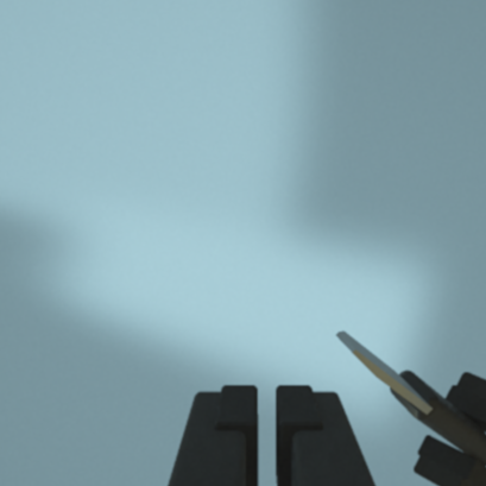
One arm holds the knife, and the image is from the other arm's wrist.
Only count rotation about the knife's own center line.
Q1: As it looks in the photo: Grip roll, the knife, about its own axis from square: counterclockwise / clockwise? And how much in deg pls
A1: Clockwise, 18°

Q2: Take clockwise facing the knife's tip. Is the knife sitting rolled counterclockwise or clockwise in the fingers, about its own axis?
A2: Clockwise

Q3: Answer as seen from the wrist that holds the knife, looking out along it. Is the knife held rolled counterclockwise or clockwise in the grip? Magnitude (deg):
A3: Counterclockwise, 18°

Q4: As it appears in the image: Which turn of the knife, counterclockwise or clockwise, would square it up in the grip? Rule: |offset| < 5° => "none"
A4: Counterclockwise
